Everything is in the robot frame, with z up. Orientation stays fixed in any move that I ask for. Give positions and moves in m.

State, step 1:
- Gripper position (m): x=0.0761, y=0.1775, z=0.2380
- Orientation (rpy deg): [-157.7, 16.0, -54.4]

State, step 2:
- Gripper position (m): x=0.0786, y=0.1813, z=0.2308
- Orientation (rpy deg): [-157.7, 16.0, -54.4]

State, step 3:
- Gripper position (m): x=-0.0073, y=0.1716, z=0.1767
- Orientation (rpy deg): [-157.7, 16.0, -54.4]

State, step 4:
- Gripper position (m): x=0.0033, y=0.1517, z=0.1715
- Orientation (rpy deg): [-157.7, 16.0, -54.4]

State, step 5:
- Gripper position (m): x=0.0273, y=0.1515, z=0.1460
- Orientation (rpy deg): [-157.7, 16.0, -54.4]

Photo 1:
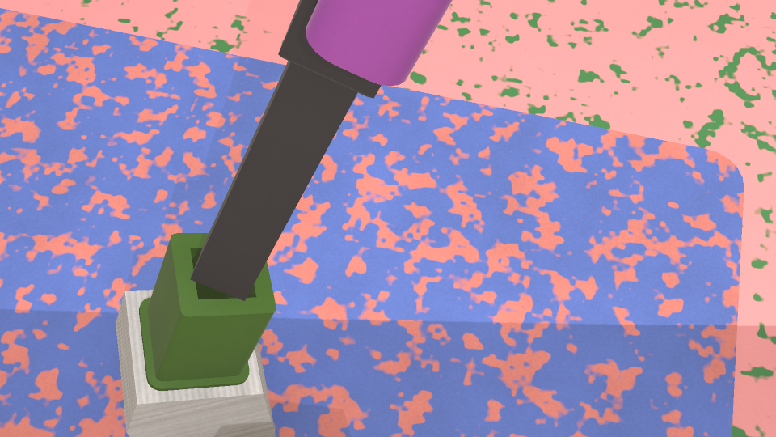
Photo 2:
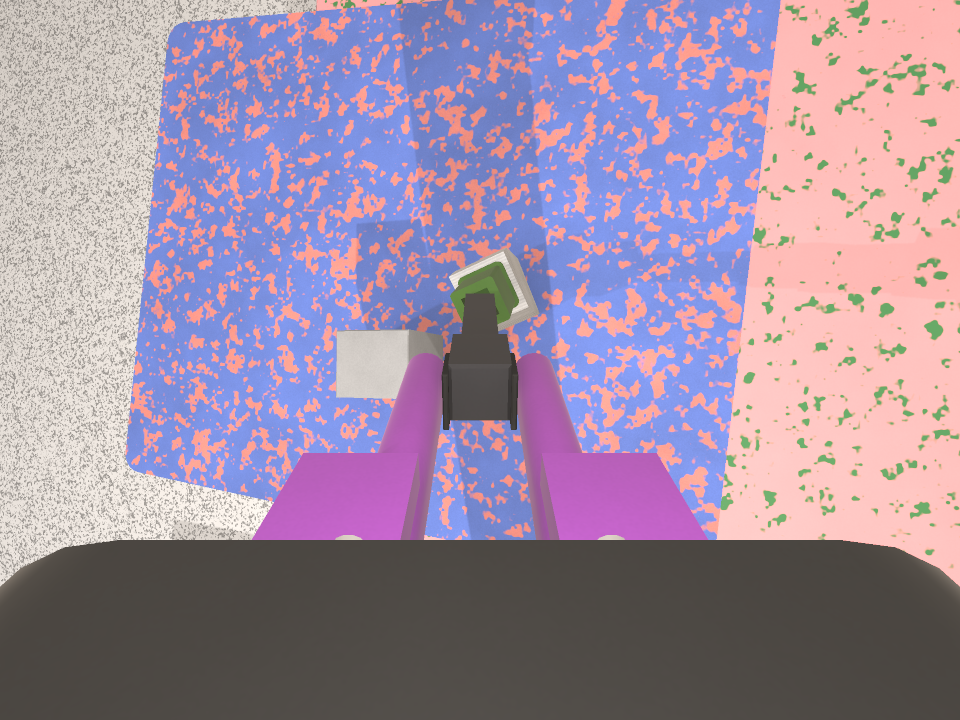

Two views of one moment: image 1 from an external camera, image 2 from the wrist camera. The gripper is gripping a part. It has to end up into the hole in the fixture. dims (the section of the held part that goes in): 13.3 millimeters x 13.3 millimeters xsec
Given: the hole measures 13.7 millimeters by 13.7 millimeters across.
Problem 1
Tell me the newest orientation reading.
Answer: [-157.7, 16.0, -54.4]

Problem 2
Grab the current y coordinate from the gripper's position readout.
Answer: 0.1515 m
